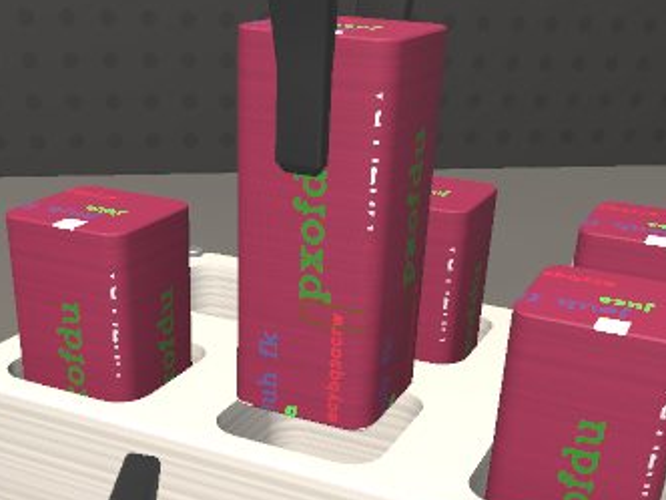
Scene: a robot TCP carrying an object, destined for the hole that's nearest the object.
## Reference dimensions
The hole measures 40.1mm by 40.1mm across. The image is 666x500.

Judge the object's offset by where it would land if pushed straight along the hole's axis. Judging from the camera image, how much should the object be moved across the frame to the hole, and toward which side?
0.8 mm toward the left

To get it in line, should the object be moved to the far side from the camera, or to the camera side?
To the camera side, 2.2 mm.

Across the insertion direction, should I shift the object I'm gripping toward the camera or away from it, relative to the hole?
I should shift it toward the camera.
